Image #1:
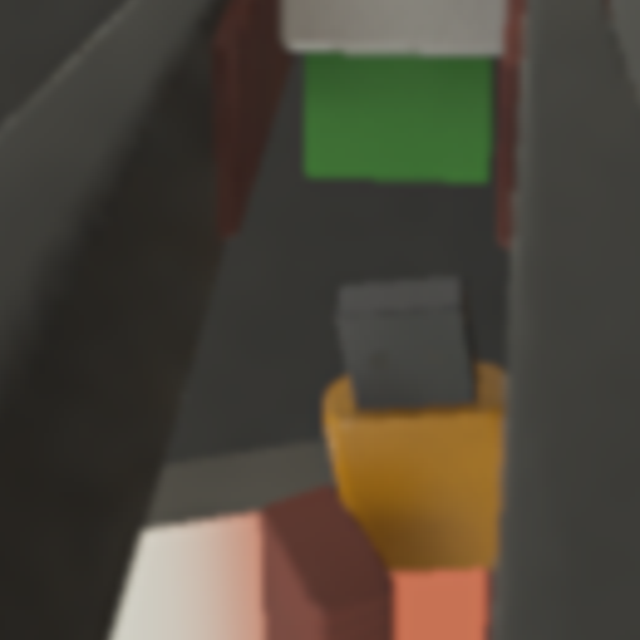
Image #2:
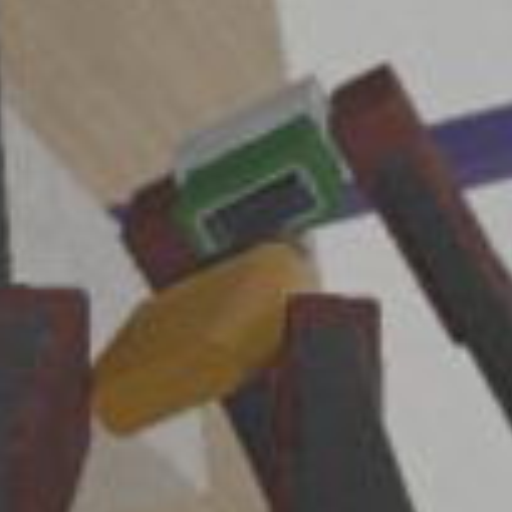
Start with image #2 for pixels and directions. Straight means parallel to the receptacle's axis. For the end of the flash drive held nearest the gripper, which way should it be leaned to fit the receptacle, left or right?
right
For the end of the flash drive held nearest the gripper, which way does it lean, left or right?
left
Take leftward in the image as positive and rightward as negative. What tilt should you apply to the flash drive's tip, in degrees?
9.5°
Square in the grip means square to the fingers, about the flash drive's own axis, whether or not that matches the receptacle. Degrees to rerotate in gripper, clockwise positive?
+30.1°
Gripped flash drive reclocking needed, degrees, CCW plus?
-30.1°
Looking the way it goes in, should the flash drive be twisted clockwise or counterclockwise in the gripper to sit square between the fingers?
It should be twisted clockwise in the gripper.
